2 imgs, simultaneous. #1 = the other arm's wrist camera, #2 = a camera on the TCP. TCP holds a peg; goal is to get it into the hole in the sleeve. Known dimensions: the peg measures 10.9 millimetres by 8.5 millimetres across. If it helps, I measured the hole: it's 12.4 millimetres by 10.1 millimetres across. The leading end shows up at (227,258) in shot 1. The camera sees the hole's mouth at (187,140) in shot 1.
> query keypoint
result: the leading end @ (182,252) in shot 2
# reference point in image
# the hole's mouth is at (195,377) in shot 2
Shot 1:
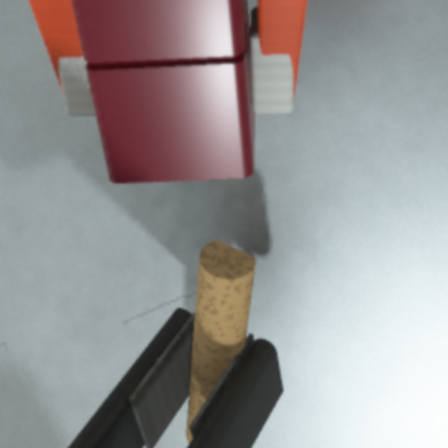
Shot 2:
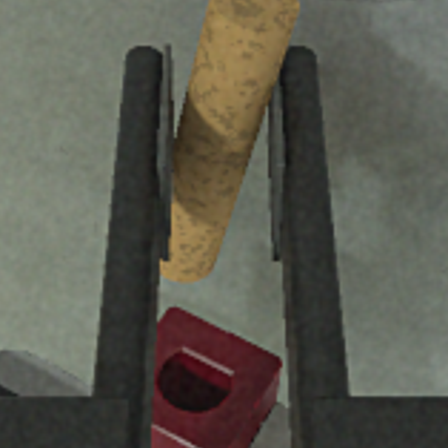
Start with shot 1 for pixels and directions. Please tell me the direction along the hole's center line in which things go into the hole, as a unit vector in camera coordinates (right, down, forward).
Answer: [-0.05, -0.87, -0.50]

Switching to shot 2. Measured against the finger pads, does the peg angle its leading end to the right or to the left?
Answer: left

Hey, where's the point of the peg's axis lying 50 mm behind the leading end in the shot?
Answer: (248,22)

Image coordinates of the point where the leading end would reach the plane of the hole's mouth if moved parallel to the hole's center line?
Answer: (176,361)

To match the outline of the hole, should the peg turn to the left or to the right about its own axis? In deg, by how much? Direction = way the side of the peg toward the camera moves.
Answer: left, 29°

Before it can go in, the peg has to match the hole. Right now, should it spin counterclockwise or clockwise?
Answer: clockwise

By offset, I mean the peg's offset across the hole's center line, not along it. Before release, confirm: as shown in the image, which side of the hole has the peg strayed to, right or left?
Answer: Left

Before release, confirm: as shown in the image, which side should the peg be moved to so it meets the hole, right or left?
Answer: Right

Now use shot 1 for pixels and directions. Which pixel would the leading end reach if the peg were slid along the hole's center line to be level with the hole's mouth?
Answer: (214,134)

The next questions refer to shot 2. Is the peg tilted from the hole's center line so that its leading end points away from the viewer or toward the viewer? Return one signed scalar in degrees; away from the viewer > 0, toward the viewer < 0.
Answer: +5

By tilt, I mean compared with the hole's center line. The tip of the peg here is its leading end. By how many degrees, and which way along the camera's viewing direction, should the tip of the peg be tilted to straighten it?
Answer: 5° toward the camera

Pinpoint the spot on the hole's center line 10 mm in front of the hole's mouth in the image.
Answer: (197,342)

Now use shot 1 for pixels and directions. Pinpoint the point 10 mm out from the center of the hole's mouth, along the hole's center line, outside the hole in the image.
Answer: (194,186)

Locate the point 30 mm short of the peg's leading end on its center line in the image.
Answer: (217,362)

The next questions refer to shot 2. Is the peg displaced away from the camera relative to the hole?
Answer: Yes

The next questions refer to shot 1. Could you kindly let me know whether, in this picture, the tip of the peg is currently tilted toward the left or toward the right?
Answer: The tip is tilted toward the right.

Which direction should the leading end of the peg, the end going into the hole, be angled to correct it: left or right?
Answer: left

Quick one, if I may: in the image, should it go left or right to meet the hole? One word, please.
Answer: left

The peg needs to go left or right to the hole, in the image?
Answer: Left
